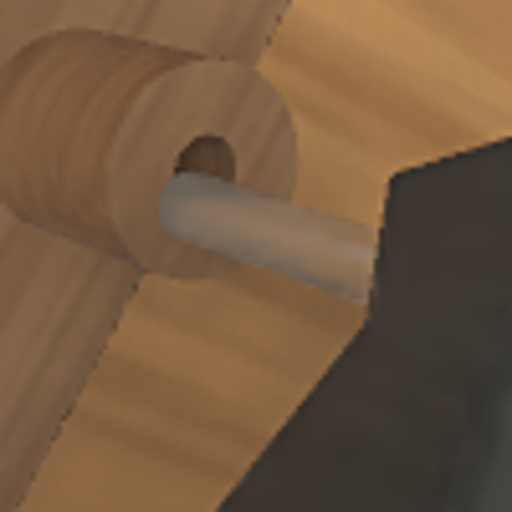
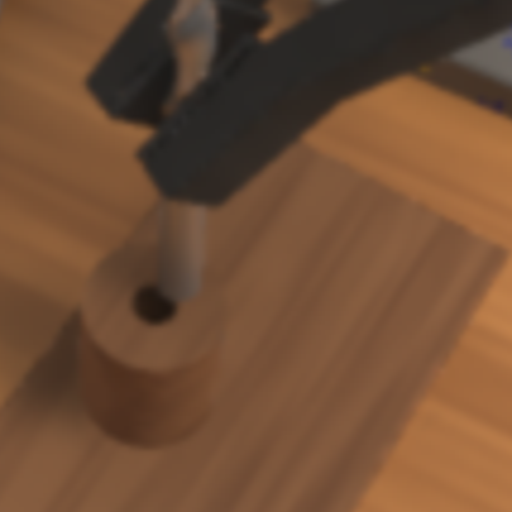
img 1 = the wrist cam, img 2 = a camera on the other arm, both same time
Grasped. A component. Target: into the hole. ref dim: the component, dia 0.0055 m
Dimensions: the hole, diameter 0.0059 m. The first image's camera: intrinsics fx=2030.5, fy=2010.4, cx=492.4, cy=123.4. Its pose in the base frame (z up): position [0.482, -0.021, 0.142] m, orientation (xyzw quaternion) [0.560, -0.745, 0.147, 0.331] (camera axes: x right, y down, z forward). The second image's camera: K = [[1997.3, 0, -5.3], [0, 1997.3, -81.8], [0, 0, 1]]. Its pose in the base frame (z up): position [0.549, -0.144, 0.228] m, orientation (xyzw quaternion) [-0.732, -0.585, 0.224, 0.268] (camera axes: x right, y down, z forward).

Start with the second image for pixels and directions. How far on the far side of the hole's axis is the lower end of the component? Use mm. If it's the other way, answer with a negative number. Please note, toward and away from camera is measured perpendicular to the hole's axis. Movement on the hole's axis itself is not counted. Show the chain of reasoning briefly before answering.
The second image: leading end at [178, 284], hole at [154, 304]
The first image: leading end at [183, 203], hole at [205, 170]
Let g be the gap along the axis, d the offset away from the second image's camera, and s the offset to the right in the second image
s ≈ 2.7 mm
In the second image it looks 2.8 mm out along the axis: 0.5 g + 0.86 d - 0.01 s = 2.8
In the first image it looks 3.0 mm across the axis (down is positive): 0.97 d + 0.24 s = 3.0
Solving: g = 1.5 mm, d = 2.4 mm
Answer: 2.4
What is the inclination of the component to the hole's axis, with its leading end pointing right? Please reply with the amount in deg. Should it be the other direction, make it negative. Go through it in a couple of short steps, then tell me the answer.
Leading end at [178, 284]
50 mm back along its center line: [190, 35]
If it were straight, that would be at [205, 41]
The difference has a component of 15.2 px left
At about 9.44 px/mm, that's 15.2 / 9.44 = 1.6 mm
Its rear end leans asin(1.6 / 50) = 2° that way, so its leading end points right
Answer: 2
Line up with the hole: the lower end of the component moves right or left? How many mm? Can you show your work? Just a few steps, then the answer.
Leading end at [178, 284], hole at [154, 304]
Gap along the axis ≈ 1.3 mm
Pushed straight in, it lands at [178, 289]
Its miss has a component of 21.9 px right
Scale that way ≈ 8.01 px/mm
Offset = 21.9 / 8.01 = 2.7 mm
Answer: 2.7 mm left
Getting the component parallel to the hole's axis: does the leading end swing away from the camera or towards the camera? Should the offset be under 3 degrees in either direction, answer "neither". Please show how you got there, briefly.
If it were straight, the component would be seen about 31° from end-on
It's seen about 32° from end-on
Its rear end leans 32 - 31 = 1° away from the camera, so its leading end points towards the camera
Answer: neither
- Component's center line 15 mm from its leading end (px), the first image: [298, 242]
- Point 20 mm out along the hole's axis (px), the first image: [357, 216]
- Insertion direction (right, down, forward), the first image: [-0.66, -0.15, 0.74]
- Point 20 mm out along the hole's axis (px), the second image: [162, 217]
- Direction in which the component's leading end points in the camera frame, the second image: [0.04, 0.67, 0.74]
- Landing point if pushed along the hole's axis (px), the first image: [174, 200]
